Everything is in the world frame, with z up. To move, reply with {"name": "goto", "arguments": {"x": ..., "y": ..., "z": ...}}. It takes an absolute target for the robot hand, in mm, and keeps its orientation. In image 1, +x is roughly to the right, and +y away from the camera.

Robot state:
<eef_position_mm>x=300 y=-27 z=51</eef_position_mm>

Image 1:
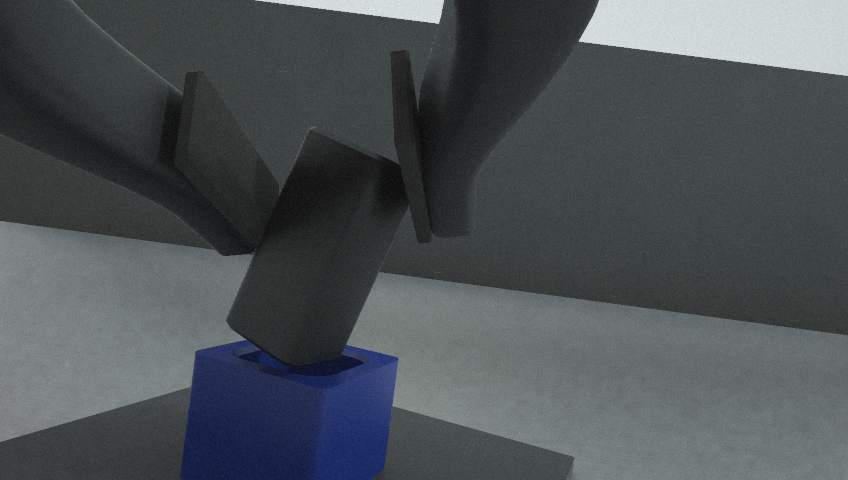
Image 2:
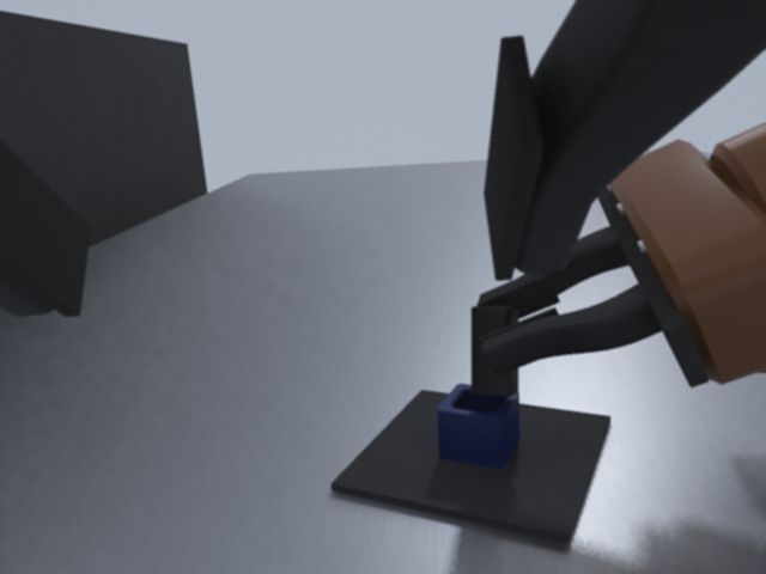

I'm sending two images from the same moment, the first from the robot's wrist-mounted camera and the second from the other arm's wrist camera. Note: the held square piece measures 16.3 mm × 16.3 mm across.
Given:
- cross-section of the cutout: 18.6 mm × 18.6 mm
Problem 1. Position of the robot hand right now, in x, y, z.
x=300 y=-27 z=51

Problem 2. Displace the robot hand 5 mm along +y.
{"name": "goto", "arguments": {"x": 300, "y": -22, "z": 51}}

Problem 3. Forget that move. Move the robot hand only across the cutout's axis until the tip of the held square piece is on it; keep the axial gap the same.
{"name": "goto", "arguments": {"x": 303, "y": -21, "z": 51}}
